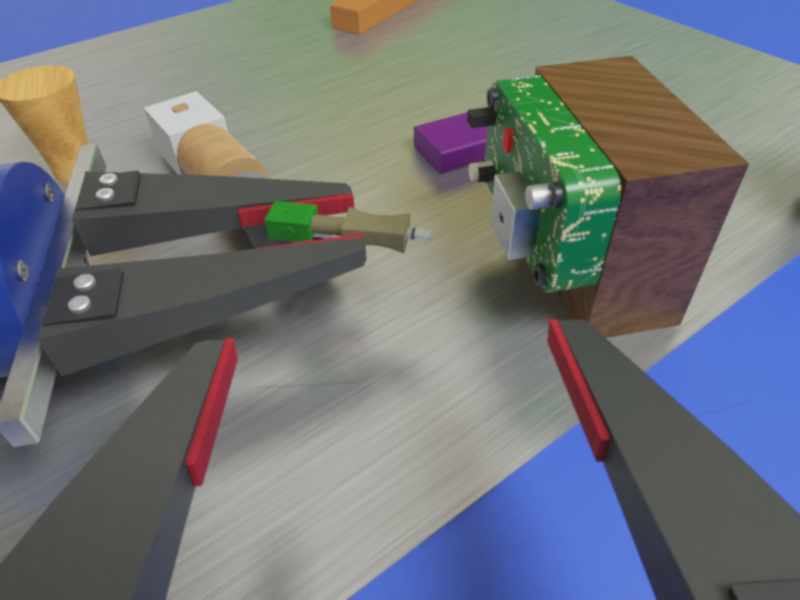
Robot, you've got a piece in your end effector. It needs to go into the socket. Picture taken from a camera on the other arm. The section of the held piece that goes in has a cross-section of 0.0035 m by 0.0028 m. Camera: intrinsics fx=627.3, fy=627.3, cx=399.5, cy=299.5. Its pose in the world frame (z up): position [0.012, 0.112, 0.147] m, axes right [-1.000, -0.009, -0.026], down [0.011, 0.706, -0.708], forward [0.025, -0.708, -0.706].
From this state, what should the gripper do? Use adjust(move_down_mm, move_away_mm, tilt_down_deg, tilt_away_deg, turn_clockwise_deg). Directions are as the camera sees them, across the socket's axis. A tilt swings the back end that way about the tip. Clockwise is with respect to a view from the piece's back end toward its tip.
adjust(-2.2, 0.1, 14, -16, 0)
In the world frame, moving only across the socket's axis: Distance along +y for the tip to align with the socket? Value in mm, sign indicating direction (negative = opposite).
-1.5
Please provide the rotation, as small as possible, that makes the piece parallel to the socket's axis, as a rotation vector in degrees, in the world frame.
[0, 1, 21]
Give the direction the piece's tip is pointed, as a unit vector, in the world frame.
[-0.99, 0.17, -0.01]
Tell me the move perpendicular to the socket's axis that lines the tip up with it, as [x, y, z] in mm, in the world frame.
[0.3, -1.5, 1.6]
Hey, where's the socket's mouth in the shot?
(501, 217)
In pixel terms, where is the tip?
(430, 235)
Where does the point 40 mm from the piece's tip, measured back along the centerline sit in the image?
(295, 222)
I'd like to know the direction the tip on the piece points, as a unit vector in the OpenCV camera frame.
[0.98, 0.11, -0.14]
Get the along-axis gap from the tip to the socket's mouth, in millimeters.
21.5 mm
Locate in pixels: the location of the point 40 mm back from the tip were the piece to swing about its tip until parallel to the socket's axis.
(290, 256)
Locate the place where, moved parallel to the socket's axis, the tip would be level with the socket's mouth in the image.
(502, 224)
